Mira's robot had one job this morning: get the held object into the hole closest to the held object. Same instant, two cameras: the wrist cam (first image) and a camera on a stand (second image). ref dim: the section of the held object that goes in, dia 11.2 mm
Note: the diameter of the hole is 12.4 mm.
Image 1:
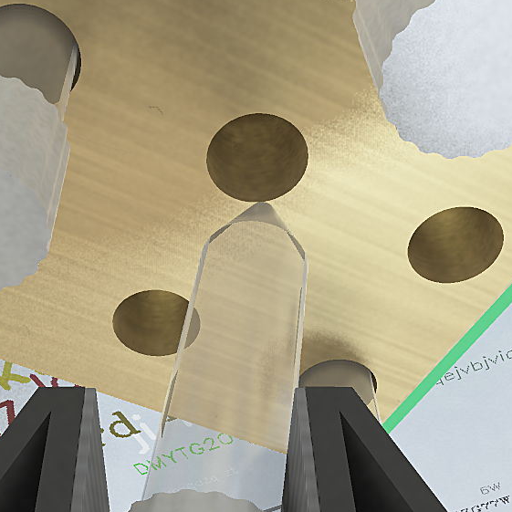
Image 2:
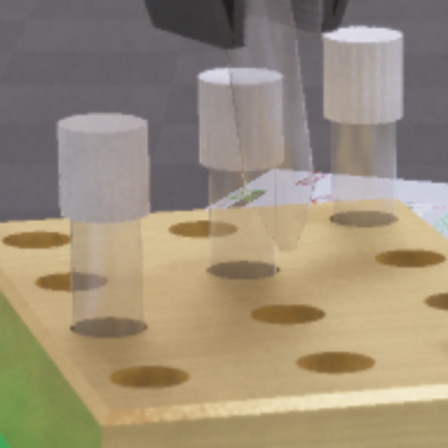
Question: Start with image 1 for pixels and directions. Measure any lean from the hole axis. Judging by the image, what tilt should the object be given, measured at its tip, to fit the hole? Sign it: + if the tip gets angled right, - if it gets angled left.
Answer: -8°
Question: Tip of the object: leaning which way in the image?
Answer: Right
